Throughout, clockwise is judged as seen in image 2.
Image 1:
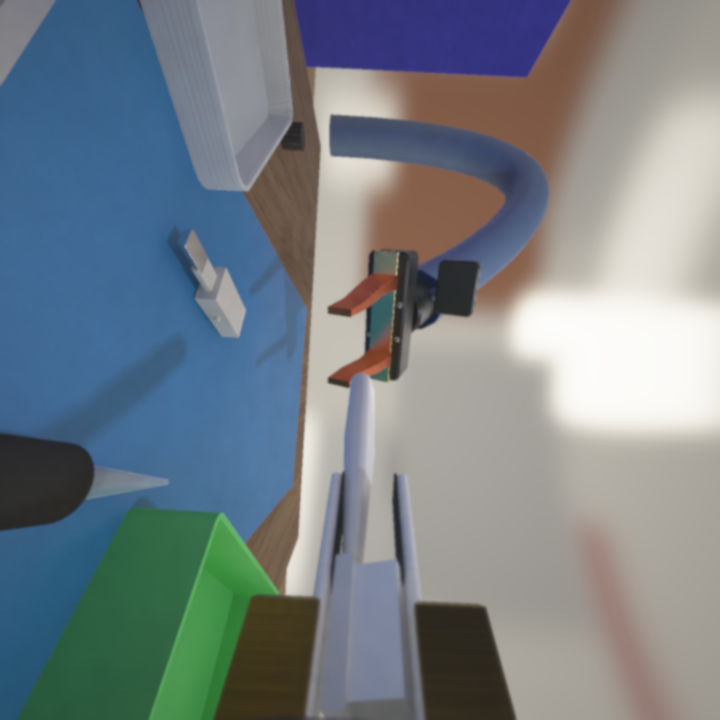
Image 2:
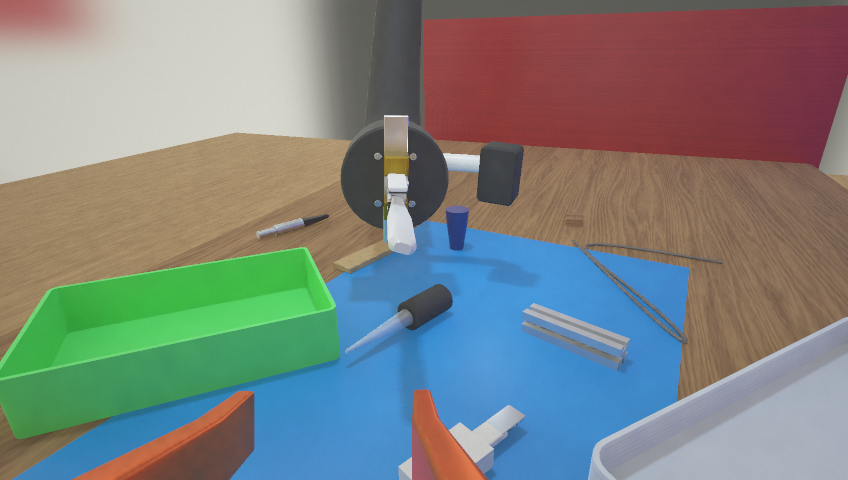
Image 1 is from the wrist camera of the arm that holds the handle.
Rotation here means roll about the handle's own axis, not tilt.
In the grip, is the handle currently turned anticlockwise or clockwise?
clockwise
